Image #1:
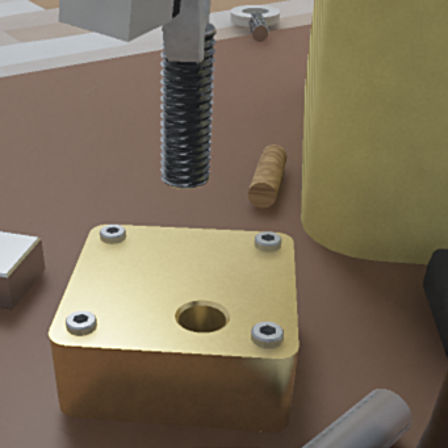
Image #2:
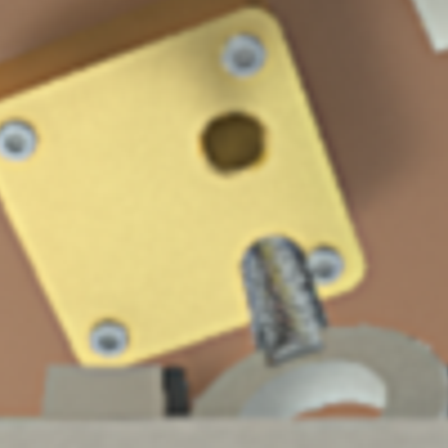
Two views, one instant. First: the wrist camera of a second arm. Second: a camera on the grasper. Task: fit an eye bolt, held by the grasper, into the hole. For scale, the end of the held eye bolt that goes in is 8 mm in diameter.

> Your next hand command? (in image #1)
Move the eye bolt 0.003 m right. Then slide it straight in.
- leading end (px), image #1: (185, 178)
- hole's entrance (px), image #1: (202, 316)
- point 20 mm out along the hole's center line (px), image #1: (204, 220)
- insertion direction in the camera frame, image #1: [0.01, 0.80, 0.59]
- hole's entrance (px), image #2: (234, 144)
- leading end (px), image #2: (273, 263)
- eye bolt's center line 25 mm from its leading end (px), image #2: (306, 388)
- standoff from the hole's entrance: 0.028 m
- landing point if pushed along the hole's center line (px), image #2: (246, 163)
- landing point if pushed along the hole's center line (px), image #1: (184, 317)
